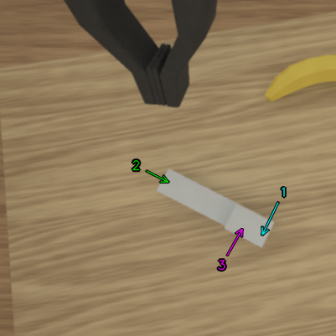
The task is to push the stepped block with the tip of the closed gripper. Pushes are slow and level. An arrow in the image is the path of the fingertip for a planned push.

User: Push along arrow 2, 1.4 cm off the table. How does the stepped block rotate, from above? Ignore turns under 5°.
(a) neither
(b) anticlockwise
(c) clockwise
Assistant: a
